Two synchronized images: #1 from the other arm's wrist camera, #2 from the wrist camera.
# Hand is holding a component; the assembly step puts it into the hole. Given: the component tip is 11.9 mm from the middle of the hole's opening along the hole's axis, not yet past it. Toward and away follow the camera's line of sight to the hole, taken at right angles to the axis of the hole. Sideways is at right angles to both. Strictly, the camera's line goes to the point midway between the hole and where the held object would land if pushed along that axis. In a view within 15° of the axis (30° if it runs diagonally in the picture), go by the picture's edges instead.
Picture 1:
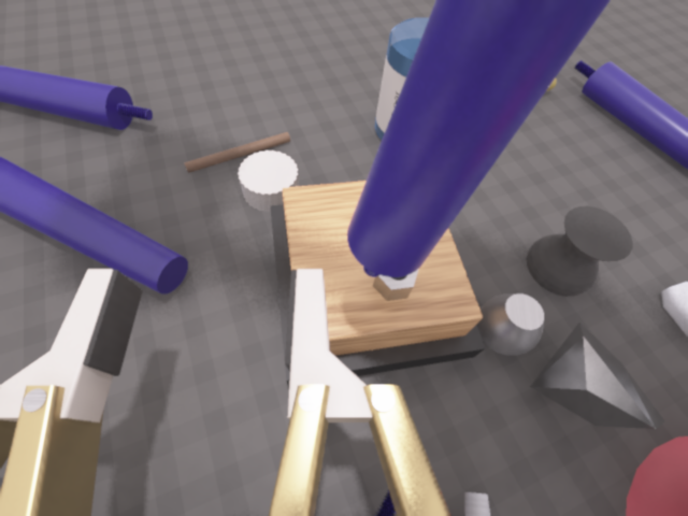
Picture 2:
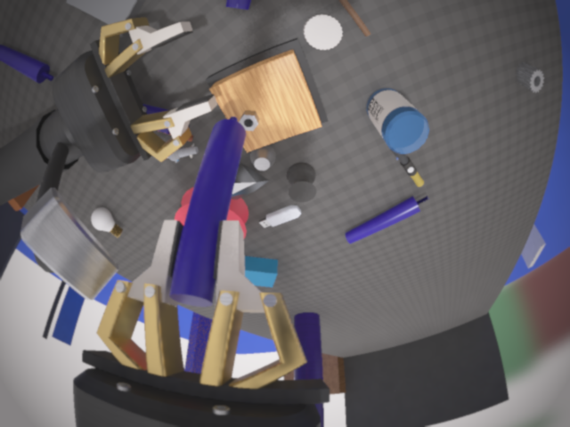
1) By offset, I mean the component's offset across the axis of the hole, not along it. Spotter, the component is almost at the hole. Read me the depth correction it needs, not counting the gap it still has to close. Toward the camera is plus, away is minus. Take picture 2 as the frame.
-5 mm
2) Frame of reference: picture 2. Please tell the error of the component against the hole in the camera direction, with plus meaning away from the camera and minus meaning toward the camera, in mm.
-5 mm
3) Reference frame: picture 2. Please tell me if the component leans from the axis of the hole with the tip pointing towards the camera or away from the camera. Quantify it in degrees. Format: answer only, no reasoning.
towards, 6°
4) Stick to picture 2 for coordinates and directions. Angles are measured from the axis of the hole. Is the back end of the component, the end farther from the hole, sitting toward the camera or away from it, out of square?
Away from it
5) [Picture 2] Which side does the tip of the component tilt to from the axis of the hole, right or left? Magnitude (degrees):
left, 2°
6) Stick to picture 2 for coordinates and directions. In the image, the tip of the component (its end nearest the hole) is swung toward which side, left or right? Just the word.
left
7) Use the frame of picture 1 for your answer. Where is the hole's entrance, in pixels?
(397, 270)
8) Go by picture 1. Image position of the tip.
(372, 268)
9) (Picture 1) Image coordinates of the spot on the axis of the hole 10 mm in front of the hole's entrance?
(403, 255)
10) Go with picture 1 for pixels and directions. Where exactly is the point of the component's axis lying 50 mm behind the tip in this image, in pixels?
(440, 141)
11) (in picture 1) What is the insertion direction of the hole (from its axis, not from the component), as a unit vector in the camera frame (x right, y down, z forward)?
[-0.07, 0.51, 0.86]
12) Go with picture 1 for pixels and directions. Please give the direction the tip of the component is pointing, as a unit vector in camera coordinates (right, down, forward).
[-0.18, 0.48, 0.86]
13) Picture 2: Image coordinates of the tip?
(233, 119)
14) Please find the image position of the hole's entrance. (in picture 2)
(248, 123)
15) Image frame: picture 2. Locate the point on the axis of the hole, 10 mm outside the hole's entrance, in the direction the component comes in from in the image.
(246, 129)
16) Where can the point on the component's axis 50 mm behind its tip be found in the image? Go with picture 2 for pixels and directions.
(218, 169)
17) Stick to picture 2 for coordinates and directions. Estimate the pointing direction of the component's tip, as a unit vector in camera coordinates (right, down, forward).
[0.00, -0.81, 0.59]
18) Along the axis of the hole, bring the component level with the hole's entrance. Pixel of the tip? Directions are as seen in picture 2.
(236, 112)
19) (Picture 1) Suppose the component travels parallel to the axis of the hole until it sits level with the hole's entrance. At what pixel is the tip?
(367, 286)
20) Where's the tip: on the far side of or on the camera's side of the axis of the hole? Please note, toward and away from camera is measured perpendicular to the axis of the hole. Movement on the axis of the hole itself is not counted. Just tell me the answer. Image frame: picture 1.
camera's side
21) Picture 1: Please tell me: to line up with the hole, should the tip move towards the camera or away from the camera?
away
